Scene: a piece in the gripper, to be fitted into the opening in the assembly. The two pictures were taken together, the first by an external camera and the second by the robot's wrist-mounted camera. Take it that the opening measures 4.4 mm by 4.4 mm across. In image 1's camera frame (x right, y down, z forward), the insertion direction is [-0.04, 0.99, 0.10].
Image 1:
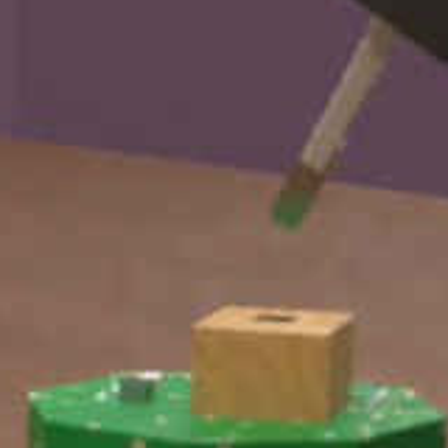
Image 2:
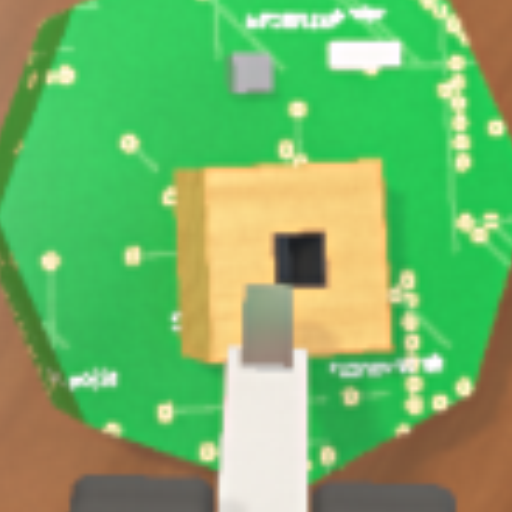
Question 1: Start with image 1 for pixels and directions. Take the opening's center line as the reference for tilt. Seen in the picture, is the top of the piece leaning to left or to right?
right
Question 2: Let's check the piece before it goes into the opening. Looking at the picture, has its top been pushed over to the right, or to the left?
Right
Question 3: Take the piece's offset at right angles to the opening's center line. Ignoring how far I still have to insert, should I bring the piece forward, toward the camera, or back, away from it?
I should bring it back.
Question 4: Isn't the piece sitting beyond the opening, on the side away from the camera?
No
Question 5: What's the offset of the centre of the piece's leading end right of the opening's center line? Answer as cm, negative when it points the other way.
0.1
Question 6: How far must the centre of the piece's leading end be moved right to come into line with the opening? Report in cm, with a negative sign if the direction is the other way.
-0.1
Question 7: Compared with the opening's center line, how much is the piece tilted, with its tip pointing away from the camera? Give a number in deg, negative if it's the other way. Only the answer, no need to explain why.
25
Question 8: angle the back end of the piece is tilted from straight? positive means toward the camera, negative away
+25°
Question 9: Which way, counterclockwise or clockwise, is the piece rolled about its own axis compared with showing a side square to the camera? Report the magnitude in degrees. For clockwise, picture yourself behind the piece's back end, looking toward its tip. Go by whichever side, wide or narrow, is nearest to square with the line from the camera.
Unclear from this view: probably between 31° clockwise and 8° counterclockwise. I'd look again from closer, or from another side.
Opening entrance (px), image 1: [275, 318]
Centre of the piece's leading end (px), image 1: [283, 224]
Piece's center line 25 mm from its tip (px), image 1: [374, 51]
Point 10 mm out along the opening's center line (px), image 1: [277, 235]
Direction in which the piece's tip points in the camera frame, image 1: [-0.45, 0.78, 0.43]
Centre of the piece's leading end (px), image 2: [268, 295]
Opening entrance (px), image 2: [300, 260]
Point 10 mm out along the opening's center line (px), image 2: [338, 264]
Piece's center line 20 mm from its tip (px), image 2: [264, 448]
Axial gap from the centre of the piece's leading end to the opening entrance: 1.2 cm
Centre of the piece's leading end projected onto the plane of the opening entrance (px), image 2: [226, 288]
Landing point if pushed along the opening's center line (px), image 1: [279, 327]
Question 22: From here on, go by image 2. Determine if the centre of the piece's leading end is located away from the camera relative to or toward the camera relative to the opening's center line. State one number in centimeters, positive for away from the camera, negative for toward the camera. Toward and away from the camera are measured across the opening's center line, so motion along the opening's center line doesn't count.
-0.6
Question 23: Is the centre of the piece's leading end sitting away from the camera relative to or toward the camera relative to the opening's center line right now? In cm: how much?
Toward, 0.6 cm
